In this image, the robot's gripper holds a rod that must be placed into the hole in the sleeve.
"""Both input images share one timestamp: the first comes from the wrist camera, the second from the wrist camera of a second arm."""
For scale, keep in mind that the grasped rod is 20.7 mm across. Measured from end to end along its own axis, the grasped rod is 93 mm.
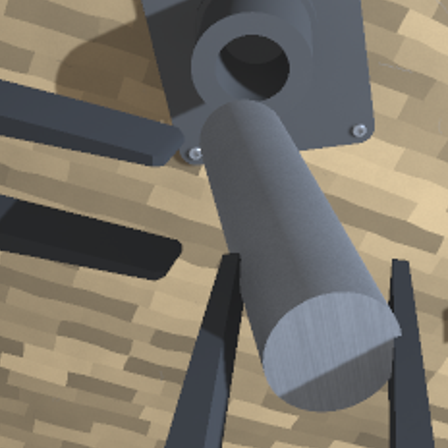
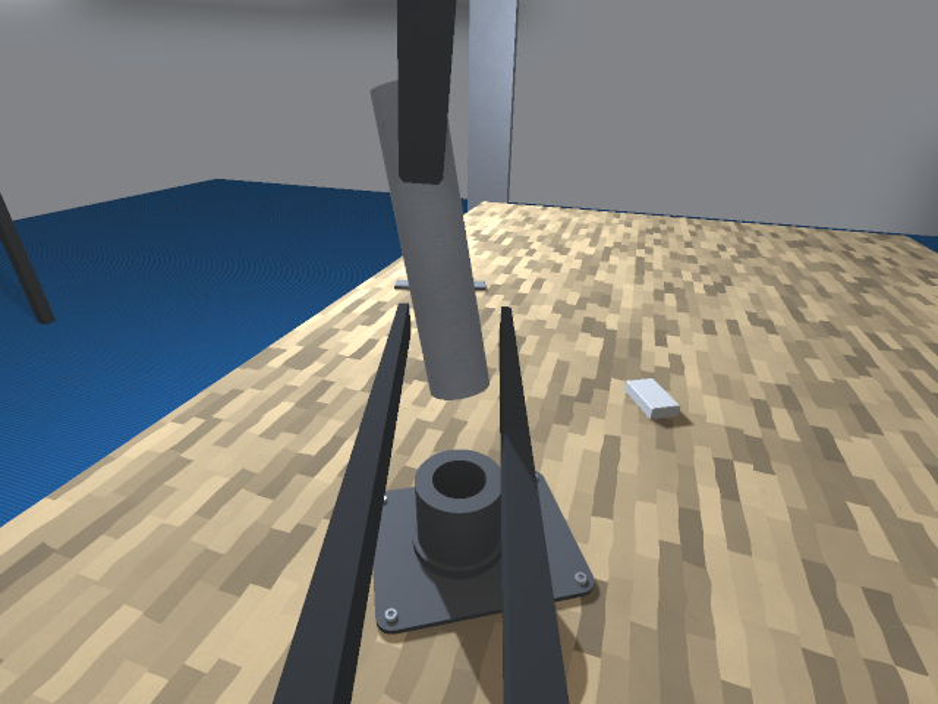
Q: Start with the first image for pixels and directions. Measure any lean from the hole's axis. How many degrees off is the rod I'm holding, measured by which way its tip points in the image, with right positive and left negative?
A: -9.7°

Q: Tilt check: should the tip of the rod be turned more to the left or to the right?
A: right

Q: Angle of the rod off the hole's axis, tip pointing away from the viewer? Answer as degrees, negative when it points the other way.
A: +10.5

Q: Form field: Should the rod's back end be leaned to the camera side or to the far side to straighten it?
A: The back end should be leaned 10.5° to the far side.

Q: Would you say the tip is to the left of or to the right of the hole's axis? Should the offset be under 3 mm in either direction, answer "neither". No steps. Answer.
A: neither
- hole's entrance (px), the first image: (252, 68)
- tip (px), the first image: (242, 140)
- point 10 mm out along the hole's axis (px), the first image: (250, 83)
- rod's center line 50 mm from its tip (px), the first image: (279, 228)
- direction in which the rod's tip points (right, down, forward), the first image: [-0.24, -0.53, 0.81]
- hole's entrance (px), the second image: (459, 478)
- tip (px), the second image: (459, 387)
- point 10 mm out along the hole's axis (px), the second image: (459, 458)
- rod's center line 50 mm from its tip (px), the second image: (433, 240)
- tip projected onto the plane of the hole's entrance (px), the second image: (459, 480)
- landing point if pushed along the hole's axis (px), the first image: (249, 68)

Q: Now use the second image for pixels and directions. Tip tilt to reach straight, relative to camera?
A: 10.4° away from the camera.

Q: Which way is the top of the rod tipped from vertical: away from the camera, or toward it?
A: away
